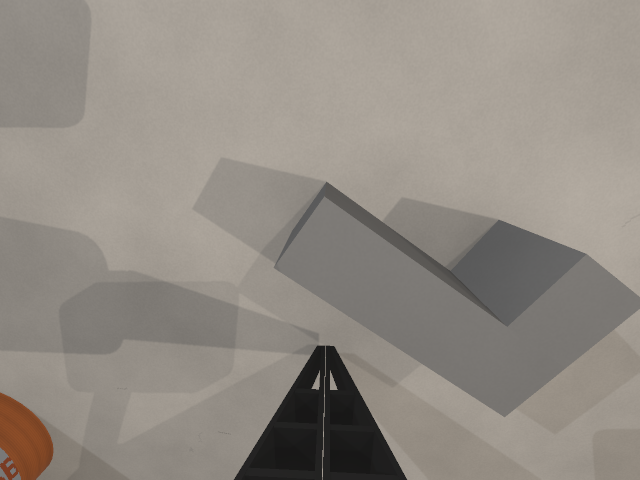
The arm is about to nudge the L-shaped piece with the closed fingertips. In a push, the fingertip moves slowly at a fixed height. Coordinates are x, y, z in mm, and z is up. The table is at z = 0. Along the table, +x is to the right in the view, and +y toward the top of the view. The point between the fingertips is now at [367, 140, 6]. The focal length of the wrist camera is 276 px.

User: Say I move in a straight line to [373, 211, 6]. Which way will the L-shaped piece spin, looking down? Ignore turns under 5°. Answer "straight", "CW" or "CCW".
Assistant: CW
